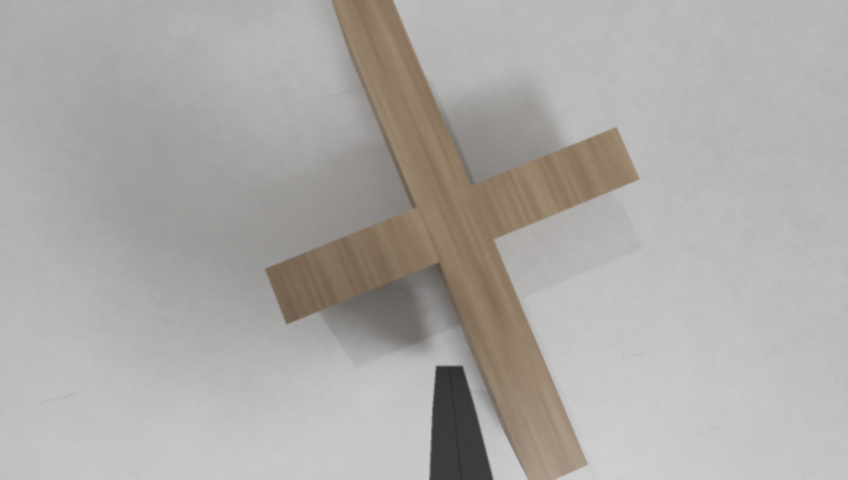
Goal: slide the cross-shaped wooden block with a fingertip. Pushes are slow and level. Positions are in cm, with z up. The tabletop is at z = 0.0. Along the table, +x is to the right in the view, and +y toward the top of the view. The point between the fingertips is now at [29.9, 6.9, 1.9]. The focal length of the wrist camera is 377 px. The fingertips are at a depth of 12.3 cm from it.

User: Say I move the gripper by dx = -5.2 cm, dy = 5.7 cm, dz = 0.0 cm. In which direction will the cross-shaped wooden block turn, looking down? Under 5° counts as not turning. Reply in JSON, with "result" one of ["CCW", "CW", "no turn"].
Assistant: {"result": "CW"}

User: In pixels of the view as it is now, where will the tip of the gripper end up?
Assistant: [292, 205]

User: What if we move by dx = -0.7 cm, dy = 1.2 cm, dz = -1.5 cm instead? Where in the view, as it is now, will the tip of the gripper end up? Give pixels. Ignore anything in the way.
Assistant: [423, 334]

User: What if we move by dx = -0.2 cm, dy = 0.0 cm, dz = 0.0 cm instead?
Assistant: [442, 381]

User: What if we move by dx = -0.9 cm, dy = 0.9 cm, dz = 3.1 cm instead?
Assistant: [422, 385]
